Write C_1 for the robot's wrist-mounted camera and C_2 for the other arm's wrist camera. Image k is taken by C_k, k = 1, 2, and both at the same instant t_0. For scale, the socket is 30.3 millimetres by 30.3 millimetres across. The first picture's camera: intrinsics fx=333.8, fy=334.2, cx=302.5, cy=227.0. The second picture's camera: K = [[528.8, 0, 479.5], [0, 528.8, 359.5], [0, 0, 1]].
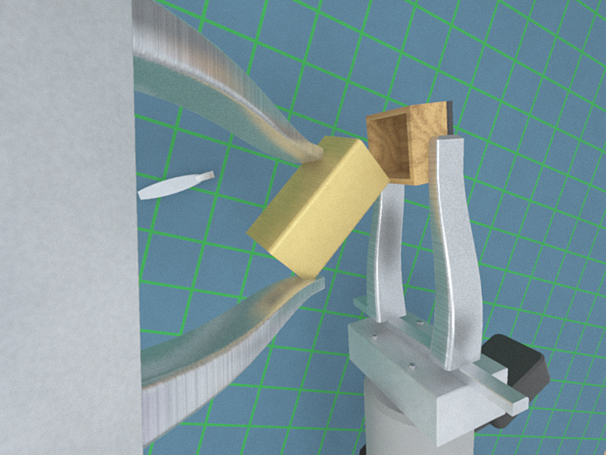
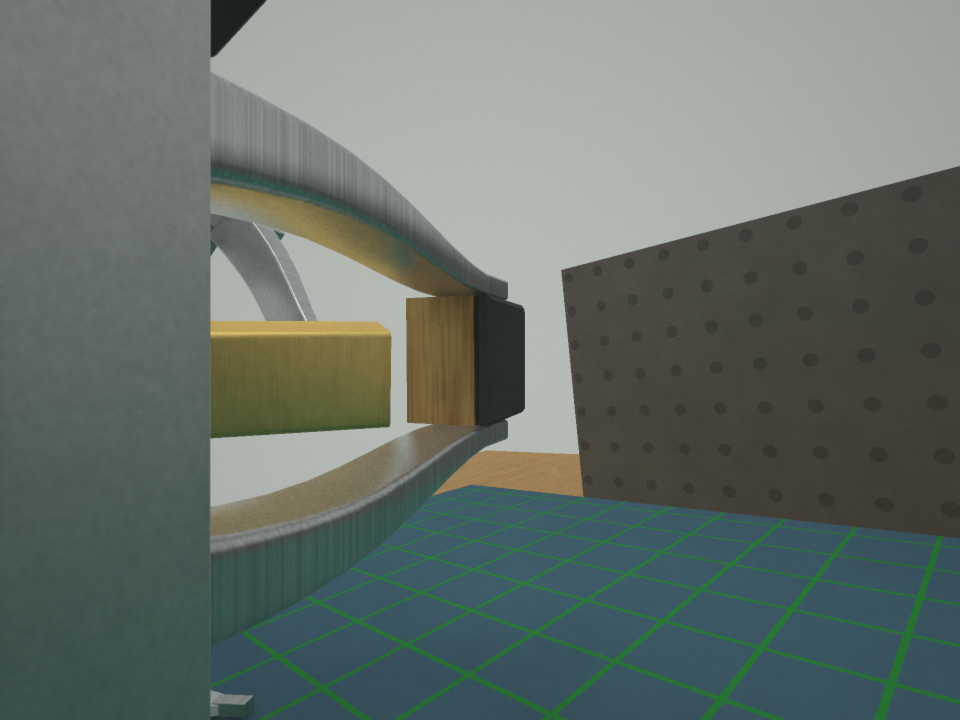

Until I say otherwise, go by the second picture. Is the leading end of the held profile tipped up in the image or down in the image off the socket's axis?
Up
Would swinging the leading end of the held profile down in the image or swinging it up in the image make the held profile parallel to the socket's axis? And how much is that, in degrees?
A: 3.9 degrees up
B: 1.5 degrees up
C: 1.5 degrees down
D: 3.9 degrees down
C
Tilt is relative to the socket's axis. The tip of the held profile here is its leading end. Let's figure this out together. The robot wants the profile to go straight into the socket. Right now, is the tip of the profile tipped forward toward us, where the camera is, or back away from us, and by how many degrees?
Back away from us, 39.4 degrees.
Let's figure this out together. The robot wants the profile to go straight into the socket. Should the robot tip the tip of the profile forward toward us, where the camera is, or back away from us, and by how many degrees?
Forward toward us, 39.4 degrees.
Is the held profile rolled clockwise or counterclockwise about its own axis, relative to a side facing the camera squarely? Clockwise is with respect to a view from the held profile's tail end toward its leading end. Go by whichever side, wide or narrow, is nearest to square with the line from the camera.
Clockwise
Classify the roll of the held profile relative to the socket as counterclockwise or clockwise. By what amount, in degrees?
10.0 degrees clockwise
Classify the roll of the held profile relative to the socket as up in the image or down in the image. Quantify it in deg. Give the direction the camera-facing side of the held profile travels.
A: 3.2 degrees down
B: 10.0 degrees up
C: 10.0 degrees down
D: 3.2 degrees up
C
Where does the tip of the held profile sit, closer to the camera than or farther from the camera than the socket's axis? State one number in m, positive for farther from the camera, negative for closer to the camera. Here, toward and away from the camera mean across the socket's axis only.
-0.0024
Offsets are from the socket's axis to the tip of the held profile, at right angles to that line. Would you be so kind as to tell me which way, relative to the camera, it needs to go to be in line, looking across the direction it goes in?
Away from the camera
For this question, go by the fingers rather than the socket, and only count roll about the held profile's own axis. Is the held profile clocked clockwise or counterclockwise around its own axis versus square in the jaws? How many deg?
24.4 degrees clockwise
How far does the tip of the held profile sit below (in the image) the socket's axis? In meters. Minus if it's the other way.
0.0038
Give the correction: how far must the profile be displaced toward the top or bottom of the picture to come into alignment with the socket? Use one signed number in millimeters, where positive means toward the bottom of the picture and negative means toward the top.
-3.8 mm
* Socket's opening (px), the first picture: [388, 148]
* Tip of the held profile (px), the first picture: [356, 158]
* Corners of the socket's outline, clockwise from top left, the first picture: [368, 120], [406, 113], [410, 179], [373, 177]
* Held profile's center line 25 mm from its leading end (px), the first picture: [326, 196]
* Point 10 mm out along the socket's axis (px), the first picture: [371, 151]
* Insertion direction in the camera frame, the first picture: [0.91, -0.22, 0.35]
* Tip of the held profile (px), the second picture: [382, 371]
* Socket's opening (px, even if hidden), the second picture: [432, 359]
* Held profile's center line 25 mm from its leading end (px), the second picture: [302, 373]
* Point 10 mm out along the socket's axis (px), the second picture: [404, 359]
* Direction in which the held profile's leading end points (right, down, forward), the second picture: [0.94, -0.02, 0.34]
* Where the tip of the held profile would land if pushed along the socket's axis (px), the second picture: [429, 371]
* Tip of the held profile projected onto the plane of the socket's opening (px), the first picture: [384, 153]
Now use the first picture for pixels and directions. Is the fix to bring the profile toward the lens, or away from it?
Toward the lens, 3.9 mm.
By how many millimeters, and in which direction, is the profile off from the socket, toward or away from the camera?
3.9 mm away from the camera
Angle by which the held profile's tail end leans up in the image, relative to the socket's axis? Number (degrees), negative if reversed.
-39.3
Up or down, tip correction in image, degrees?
Down 39.3°
